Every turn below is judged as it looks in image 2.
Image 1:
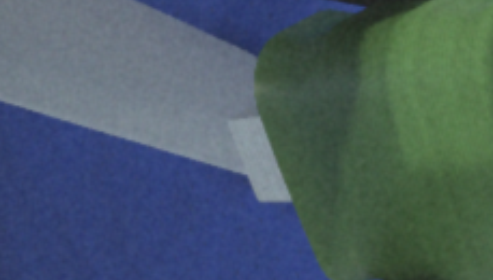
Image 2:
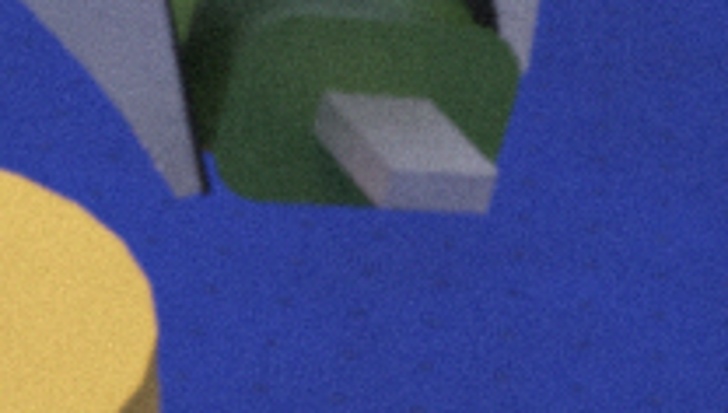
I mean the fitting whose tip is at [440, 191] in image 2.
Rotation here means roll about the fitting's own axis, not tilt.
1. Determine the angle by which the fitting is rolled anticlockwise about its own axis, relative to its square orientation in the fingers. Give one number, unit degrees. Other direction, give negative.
-26
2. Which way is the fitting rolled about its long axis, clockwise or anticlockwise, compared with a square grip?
clockwise
